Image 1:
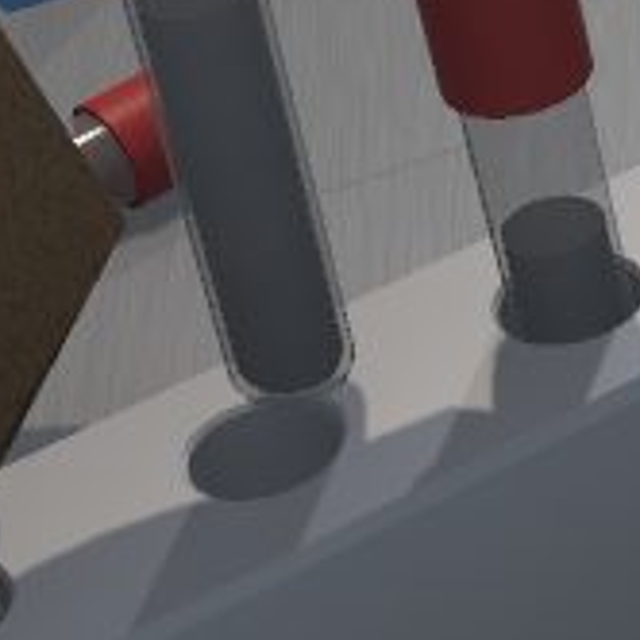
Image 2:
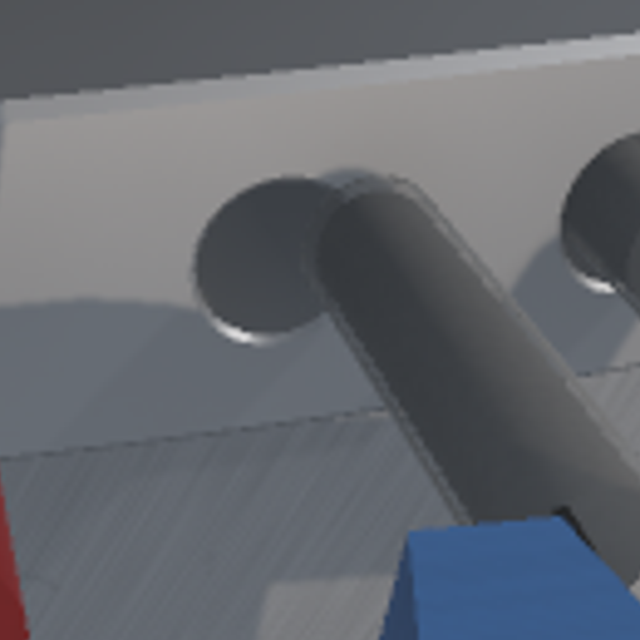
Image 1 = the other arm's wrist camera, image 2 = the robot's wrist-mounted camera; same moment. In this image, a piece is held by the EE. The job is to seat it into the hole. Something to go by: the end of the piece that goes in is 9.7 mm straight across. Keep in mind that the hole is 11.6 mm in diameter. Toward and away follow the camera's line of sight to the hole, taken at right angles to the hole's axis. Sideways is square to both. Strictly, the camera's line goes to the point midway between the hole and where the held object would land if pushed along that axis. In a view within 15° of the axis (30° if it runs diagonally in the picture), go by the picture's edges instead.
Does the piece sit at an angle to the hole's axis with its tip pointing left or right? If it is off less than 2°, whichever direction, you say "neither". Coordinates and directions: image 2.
neither

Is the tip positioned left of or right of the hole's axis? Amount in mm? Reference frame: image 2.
right, 6 mm

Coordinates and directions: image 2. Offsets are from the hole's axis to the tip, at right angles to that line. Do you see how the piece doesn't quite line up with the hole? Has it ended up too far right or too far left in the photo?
It's ended up too far right.

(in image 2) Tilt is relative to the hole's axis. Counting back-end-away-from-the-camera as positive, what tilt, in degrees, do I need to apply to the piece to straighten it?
-3 degrees

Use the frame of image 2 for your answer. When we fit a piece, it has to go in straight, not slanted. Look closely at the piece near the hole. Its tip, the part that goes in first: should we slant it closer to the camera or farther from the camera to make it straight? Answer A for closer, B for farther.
B

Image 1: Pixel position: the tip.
[294, 371]

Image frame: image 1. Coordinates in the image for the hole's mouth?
[261, 447]

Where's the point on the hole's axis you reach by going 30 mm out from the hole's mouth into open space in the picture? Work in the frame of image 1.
[148, 106]

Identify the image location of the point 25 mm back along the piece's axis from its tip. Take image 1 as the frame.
[219, 89]

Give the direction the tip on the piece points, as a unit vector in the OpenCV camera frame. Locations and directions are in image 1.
[0.07, 0.73, 0.68]

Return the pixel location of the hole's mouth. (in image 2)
[280, 262]

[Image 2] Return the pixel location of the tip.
[365, 236]

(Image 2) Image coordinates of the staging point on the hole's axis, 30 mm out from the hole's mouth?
[433, 530]

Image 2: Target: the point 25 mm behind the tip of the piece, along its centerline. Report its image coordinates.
[525, 459]

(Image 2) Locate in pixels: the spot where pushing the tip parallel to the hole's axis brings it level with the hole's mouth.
[351, 217]

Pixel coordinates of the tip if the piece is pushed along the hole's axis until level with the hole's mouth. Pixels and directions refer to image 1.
[304, 402]

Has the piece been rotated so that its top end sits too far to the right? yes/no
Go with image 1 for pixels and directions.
yes

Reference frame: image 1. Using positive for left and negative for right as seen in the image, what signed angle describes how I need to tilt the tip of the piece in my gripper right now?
-2°
